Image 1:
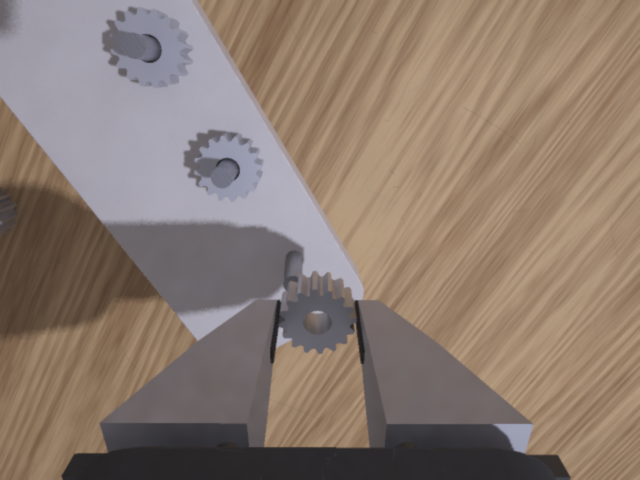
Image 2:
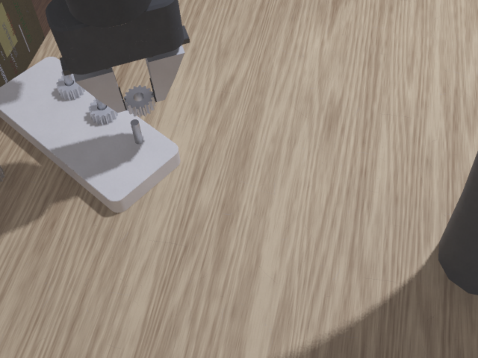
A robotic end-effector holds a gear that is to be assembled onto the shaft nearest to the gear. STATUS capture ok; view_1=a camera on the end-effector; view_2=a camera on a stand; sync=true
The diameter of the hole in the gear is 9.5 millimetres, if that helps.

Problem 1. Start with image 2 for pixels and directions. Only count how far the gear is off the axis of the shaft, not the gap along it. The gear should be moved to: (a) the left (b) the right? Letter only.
a

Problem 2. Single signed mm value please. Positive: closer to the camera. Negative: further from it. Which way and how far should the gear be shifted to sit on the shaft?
2.0

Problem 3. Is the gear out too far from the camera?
Yes
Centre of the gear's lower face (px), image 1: [317, 302]
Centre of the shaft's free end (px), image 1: [292, 284]
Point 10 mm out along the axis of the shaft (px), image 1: [292, 296]
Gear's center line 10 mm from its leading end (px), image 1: [317, 319]
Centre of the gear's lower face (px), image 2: [141, 105]
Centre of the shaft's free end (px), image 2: [134, 122]
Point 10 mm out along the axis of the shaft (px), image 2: [132, 114]
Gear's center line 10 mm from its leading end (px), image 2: [139, 98]
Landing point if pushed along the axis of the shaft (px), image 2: [144, 118]
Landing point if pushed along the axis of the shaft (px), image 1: [315, 280]
